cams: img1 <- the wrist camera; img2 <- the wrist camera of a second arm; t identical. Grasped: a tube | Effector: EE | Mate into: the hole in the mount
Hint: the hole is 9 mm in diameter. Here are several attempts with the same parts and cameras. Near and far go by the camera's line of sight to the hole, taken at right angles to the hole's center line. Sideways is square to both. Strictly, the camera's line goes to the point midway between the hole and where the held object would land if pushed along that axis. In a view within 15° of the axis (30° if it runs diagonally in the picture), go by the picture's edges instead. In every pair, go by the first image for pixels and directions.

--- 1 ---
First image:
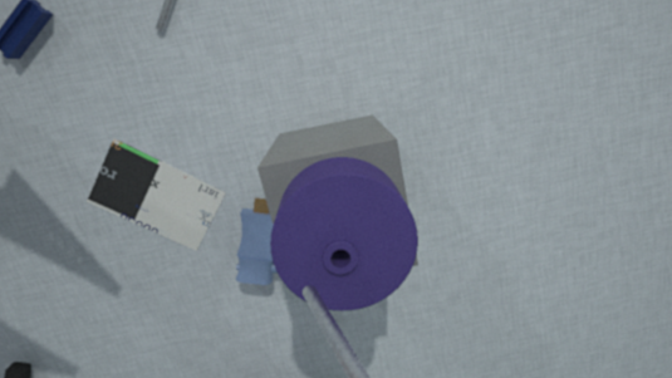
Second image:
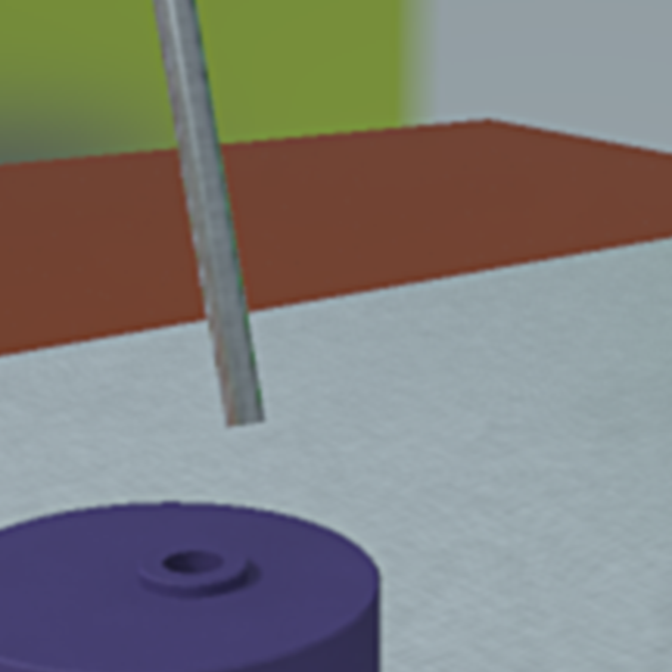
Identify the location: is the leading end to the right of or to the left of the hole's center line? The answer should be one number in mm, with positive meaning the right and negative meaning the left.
-13.1

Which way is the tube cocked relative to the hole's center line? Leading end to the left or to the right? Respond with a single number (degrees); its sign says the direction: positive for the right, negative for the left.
-15
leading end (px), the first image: [309, 291]
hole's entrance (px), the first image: [340, 258]
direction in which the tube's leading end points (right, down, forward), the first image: [-0.37, -0.26, 0.89]

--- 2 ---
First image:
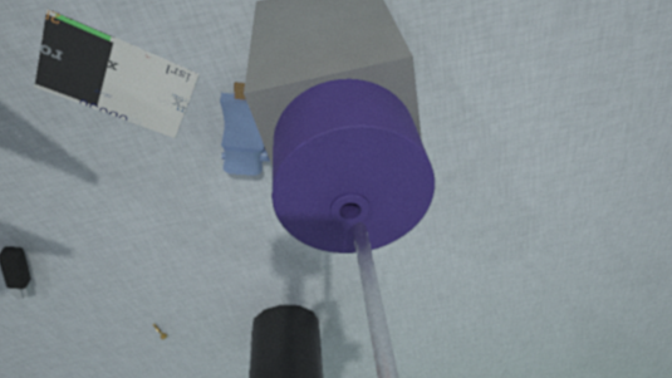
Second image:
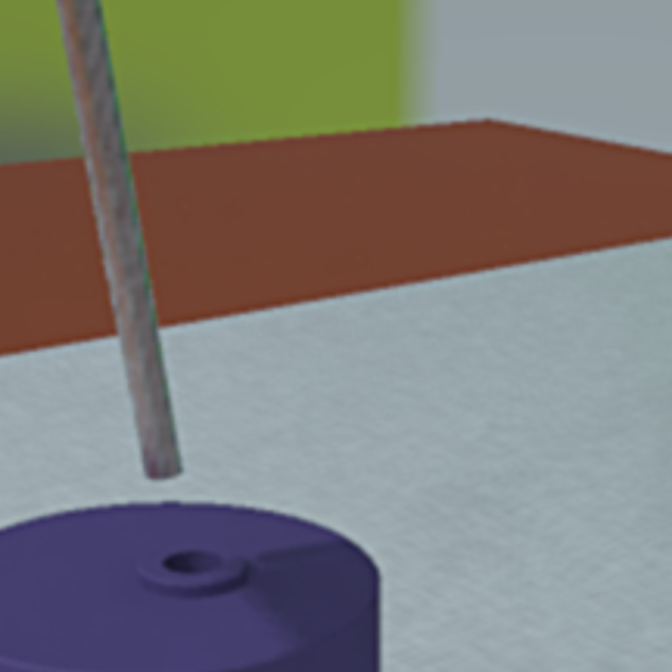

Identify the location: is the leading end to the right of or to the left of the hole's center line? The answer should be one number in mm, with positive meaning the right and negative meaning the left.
2.3
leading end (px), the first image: [359, 228]
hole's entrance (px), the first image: [350, 211]
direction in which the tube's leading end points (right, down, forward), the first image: [-0.14, -0.56, 0.82]

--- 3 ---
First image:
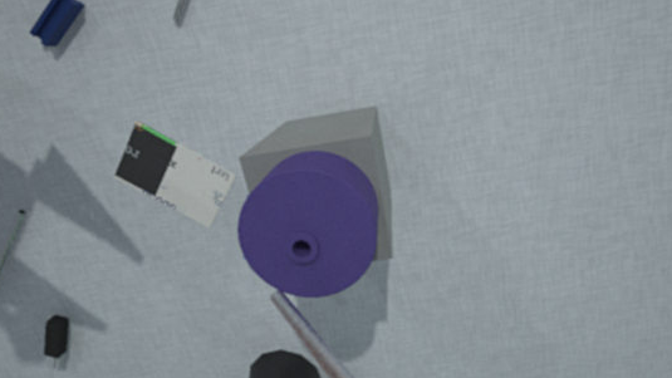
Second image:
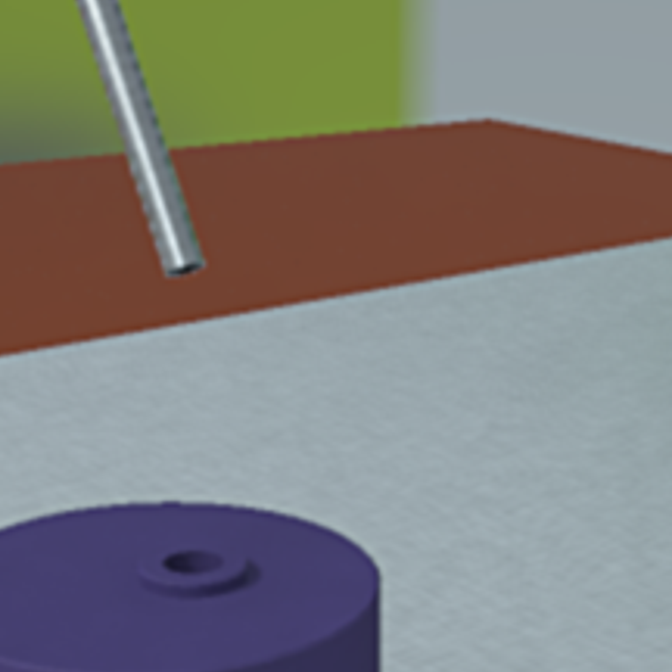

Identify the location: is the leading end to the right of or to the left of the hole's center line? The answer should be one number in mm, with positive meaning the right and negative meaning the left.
-1.2

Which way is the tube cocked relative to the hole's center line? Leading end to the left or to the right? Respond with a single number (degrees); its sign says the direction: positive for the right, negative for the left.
-27
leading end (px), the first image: [277, 297]
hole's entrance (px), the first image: [301, 248]
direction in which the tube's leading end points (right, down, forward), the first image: [-0.49, -0.25, 0.83]

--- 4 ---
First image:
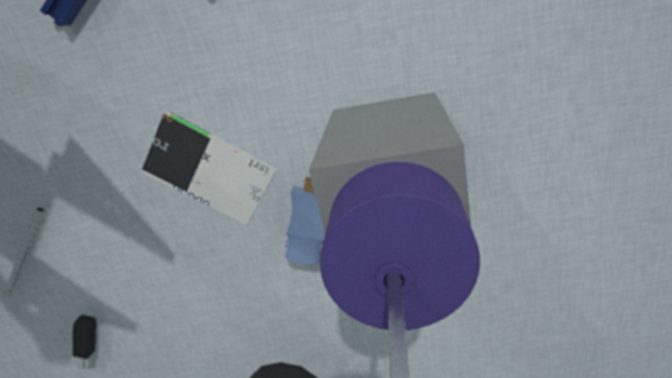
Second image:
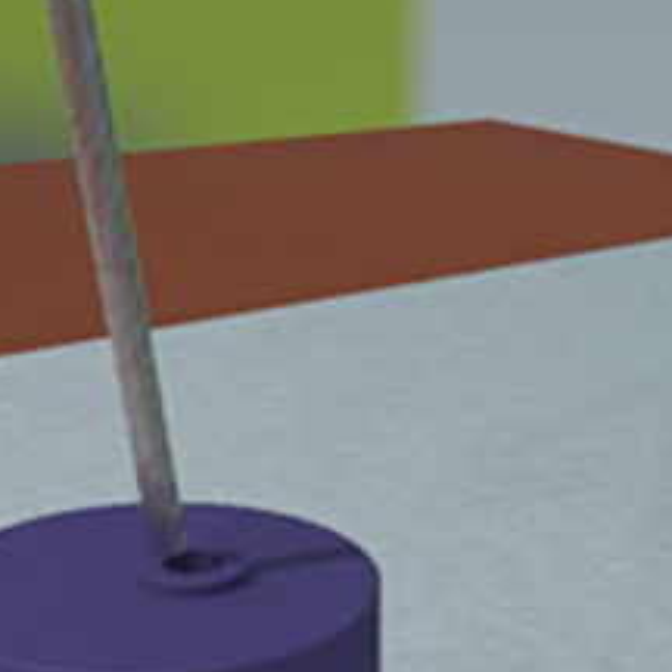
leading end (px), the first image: [393, 277]
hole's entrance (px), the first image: [393, 281]
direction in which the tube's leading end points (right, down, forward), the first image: [0.01, -0.32, 0.95]

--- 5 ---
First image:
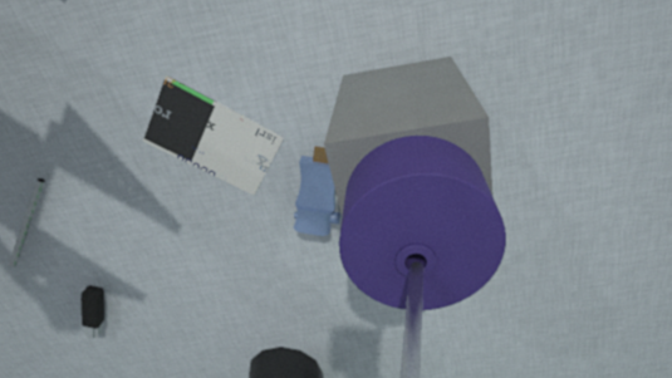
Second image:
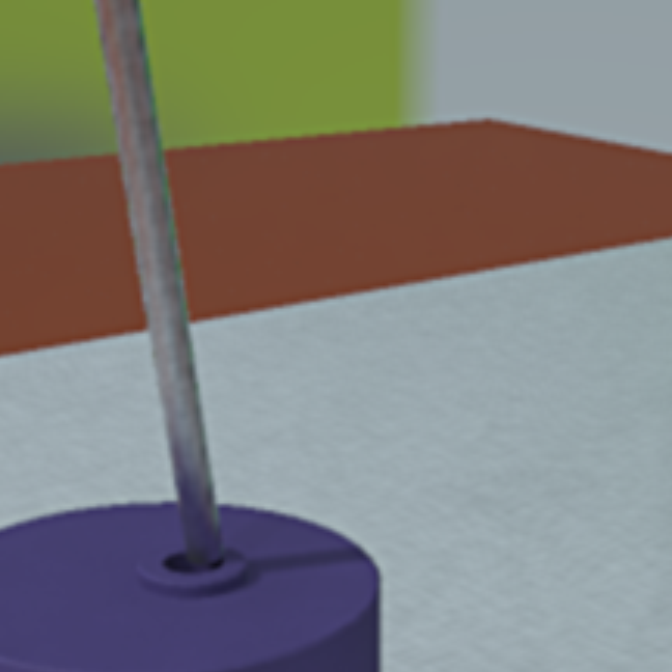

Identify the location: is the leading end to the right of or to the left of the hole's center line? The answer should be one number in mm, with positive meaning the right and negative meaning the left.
0.2

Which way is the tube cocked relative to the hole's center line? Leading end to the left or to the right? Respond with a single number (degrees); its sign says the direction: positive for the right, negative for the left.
5
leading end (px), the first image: [416, 267]
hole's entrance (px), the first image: [415, 262]
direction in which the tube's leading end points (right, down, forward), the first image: [0.11, -0.37, 0.92]

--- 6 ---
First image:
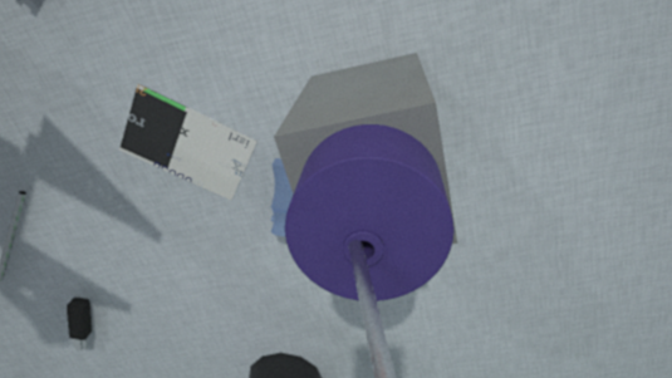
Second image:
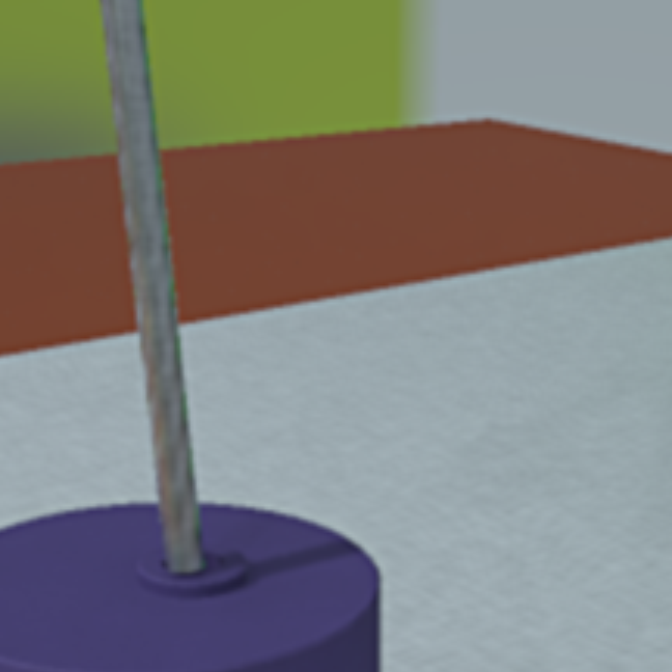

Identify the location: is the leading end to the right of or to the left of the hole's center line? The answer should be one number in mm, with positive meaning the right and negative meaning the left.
-3.2

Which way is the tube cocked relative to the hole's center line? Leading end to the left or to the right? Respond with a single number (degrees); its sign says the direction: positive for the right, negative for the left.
-10
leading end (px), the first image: [355, 245]
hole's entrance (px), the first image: [363, 250]
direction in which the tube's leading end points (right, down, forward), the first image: [-0.16, -0.48, 0.87]
